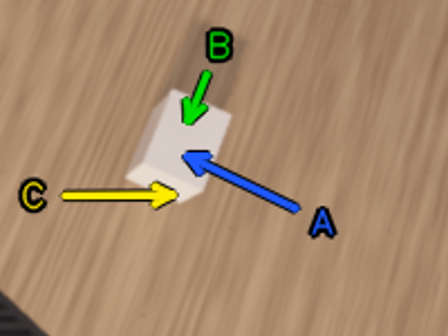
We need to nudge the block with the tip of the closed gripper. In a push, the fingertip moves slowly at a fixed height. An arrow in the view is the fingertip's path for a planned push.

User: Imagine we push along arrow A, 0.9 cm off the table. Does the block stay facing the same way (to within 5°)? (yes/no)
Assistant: yes
